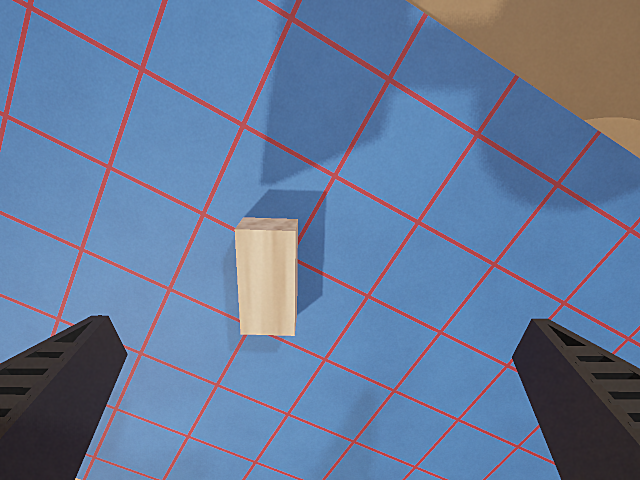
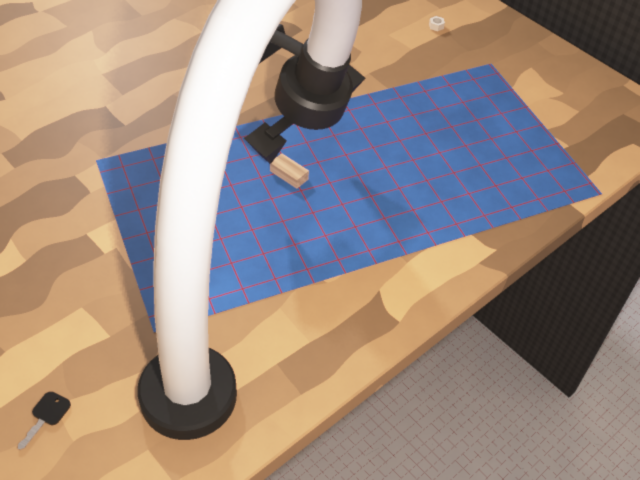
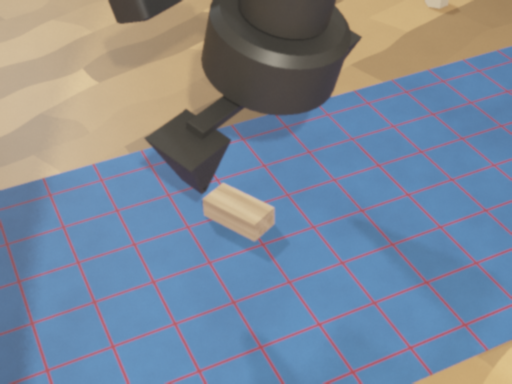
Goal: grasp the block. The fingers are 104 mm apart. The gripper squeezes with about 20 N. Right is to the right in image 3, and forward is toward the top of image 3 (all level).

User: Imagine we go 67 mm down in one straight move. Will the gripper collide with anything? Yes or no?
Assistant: Yes
